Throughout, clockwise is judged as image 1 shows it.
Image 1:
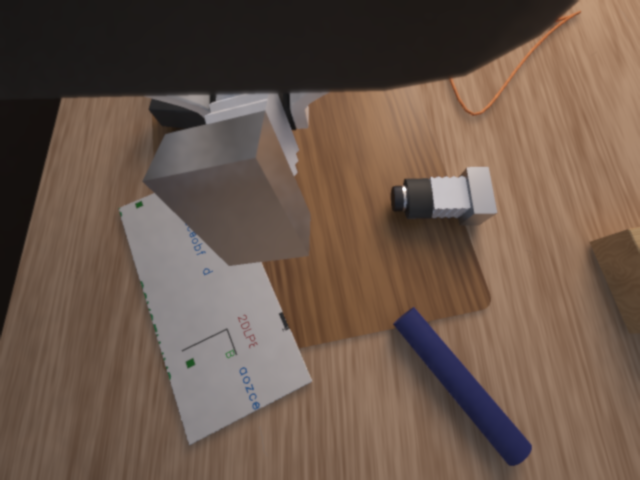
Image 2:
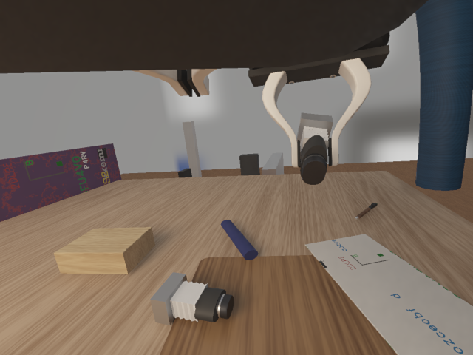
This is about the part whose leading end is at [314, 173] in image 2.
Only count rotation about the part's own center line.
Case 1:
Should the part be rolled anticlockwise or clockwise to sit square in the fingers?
Clockwise
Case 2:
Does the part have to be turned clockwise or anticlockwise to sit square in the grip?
Clockwise
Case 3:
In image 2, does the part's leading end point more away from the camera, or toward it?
Toward
